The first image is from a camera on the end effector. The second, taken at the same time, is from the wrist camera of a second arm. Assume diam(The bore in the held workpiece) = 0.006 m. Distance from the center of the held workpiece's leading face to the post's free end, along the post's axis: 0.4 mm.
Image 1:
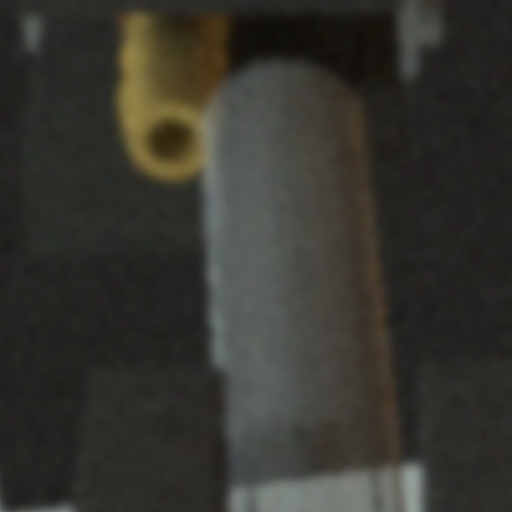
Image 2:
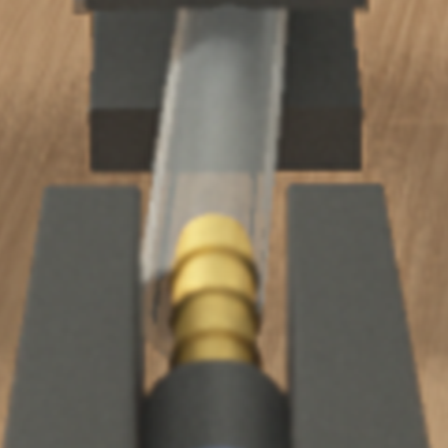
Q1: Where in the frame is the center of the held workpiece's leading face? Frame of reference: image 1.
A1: [282, 126]
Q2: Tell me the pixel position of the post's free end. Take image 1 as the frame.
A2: [171, 141]
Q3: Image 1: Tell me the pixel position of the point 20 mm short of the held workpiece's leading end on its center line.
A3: [301, 354]
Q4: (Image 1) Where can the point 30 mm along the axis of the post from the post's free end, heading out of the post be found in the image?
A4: [158, 467]
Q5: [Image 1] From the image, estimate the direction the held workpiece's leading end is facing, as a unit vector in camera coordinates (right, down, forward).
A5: [-0.07, -0.61, 0.79]
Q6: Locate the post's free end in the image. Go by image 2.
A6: [214, 243]
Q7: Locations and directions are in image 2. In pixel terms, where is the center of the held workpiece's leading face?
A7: [198, 315]
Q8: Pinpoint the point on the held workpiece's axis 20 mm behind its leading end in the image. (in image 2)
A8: [216, 159]
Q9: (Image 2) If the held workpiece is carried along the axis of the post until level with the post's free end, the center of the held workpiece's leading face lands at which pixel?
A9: [198, 319]
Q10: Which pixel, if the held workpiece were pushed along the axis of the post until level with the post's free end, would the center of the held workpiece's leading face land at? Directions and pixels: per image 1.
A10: [282, 122]
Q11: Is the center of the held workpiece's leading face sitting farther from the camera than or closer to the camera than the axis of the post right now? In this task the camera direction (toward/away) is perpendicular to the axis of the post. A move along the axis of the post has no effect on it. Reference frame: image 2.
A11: Farther
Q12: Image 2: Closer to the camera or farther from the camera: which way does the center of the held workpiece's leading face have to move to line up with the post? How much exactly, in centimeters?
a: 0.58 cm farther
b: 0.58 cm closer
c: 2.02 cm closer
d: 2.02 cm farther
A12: b
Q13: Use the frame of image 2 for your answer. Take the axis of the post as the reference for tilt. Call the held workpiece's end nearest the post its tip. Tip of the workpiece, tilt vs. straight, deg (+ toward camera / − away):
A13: 2°
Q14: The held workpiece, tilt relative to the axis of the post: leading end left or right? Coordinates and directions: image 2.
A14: Left
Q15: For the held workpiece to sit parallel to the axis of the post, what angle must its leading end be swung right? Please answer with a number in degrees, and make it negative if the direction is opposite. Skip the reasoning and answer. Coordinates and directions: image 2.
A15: 4
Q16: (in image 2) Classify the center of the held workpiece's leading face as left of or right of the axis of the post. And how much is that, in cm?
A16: 0.10 cm left
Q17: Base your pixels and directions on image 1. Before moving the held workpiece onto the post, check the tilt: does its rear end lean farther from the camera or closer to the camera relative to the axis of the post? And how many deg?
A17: 3° farther
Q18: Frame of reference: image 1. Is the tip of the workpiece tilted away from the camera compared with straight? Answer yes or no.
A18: no
